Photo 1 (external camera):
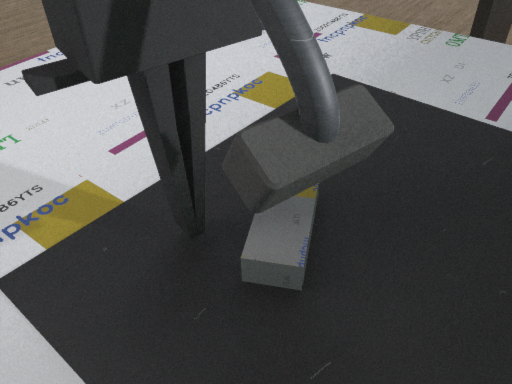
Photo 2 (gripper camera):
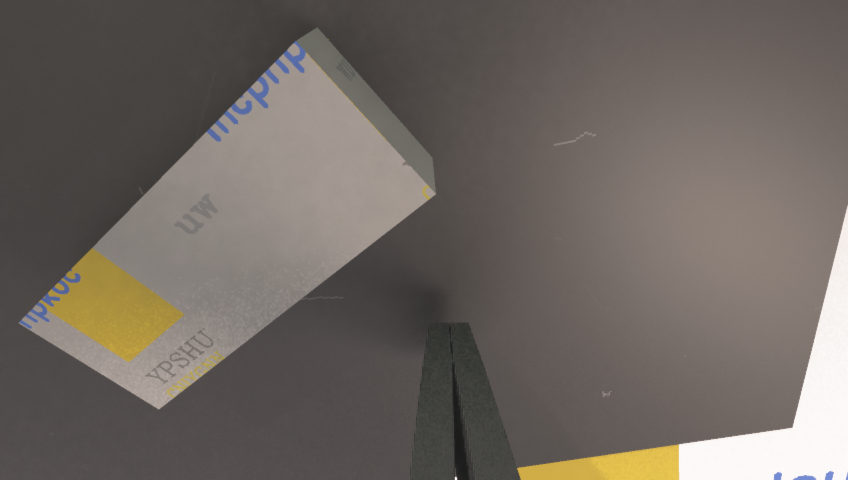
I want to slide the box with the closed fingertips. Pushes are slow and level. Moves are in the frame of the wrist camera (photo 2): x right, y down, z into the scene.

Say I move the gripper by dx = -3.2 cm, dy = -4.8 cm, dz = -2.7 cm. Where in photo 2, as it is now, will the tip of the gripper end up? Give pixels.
[305, 162]

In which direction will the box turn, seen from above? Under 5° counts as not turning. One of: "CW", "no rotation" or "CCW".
CCW
